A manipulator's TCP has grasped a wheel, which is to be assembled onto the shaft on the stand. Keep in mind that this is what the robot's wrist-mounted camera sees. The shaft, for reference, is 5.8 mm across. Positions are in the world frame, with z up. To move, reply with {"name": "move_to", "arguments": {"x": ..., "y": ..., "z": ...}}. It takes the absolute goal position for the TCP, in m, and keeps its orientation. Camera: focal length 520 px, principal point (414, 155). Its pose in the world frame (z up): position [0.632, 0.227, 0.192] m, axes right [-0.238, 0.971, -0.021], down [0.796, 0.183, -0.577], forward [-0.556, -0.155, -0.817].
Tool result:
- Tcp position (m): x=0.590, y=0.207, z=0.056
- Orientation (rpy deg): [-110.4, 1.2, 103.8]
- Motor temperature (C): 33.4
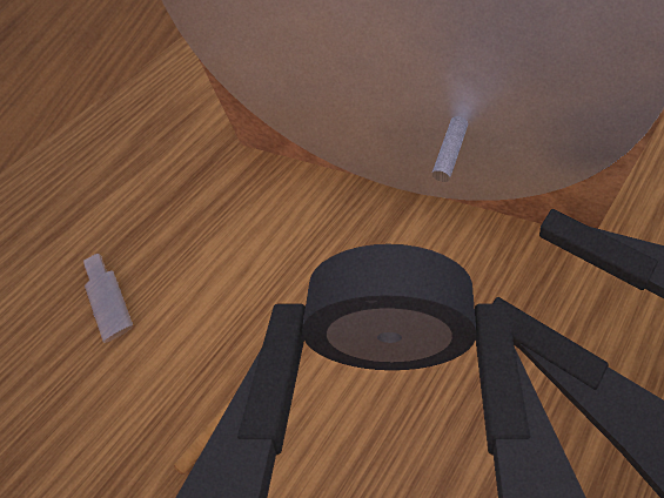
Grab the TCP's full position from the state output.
x=0.590, y=0.207, z=0.056
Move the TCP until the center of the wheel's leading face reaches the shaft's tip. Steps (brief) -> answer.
Now at x=0.590, y=0.207, z=0.056
Move by x=-0.035, y=0.006, z=0.005
x: 0.590 - 0.035 = 0.555
y: 0.207 + 0.006 = 0.213
z: 0.056 + 0.005 = 0.061
=> {"name": "move_to", "arguments": {"x": 0.555, "y": 0.213, "z": 0.061}}
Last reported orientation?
[-110.4, 1.2, 103.8]
